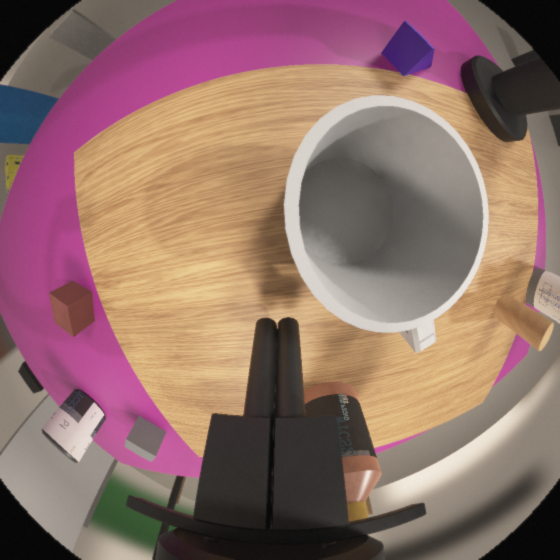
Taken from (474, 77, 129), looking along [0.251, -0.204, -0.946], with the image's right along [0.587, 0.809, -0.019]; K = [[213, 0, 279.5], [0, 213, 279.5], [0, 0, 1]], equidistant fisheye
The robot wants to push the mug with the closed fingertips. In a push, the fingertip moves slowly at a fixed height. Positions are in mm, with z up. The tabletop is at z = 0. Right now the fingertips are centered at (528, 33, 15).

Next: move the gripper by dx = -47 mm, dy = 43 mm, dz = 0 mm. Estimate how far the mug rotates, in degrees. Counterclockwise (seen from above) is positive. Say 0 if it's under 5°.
-21

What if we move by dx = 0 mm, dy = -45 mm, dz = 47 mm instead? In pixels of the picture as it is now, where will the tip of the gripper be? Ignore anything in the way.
(206, 409)

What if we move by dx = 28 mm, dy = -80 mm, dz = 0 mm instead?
(218, 394)
